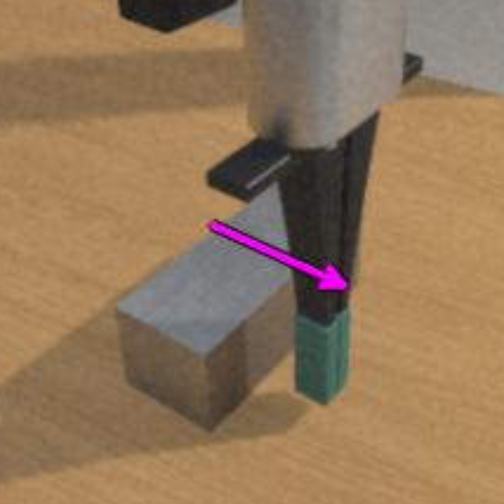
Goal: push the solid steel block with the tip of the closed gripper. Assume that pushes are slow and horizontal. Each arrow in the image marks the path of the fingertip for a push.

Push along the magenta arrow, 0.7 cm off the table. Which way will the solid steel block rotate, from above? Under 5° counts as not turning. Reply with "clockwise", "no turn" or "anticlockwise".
clockwise
